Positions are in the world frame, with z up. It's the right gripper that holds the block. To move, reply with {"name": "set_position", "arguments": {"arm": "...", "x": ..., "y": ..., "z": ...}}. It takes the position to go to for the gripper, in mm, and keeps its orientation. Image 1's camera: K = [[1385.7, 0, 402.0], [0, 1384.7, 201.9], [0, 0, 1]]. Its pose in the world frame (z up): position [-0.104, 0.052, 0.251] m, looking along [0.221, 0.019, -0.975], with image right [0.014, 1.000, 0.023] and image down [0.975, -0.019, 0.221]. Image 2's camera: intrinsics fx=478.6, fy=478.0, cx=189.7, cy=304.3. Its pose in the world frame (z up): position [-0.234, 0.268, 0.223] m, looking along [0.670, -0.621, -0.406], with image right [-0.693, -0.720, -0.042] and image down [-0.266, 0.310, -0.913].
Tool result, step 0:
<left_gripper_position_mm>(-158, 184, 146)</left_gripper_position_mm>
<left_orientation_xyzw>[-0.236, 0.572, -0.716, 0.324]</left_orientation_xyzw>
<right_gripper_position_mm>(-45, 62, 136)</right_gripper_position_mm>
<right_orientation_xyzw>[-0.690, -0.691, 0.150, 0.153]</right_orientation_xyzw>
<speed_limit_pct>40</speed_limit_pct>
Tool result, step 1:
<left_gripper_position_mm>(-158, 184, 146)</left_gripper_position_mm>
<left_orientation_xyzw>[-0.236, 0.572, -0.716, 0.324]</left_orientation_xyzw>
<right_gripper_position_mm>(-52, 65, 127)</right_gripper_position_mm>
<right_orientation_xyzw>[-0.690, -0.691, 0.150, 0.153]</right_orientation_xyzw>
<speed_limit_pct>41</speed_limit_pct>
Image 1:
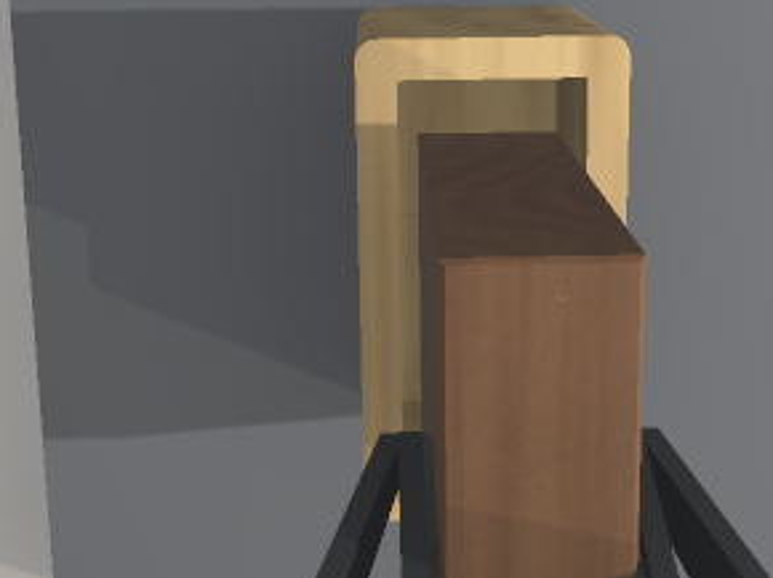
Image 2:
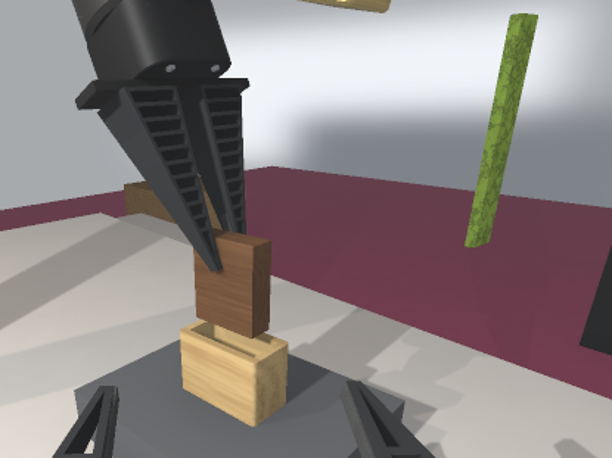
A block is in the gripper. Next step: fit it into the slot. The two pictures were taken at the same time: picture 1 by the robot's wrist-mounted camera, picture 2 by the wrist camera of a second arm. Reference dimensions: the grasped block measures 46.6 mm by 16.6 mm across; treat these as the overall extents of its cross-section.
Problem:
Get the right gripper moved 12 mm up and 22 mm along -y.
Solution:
{"name": "set_position", "arguments": {"arm": "right", "x": -52, "y": 43, "z": 139}}
